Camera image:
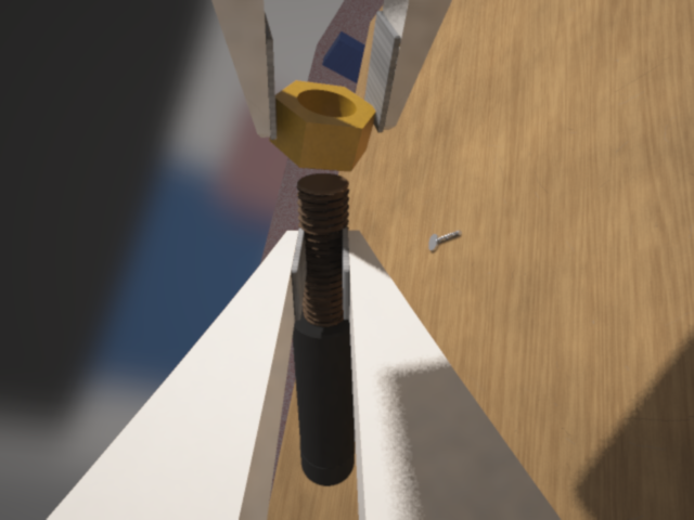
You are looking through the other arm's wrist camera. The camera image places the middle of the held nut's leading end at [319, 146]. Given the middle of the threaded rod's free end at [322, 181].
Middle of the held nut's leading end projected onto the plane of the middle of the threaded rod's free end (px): [319, 173]
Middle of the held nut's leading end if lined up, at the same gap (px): [322, 153]
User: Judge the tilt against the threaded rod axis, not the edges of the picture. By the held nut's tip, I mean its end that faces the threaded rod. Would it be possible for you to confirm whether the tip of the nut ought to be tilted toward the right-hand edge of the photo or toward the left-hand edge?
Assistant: It ought to be tilted toward the right-hand edge.
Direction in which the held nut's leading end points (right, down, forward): [-0.20, 0.71, 0.68]
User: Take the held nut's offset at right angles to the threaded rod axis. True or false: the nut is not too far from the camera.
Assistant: False
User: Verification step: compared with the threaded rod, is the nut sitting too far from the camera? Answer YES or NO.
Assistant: YES
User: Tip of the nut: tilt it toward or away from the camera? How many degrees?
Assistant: Toward, 13°
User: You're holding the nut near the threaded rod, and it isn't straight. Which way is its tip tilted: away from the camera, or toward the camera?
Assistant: away
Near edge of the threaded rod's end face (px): [323, 191]
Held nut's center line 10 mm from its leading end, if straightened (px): [318, 99]
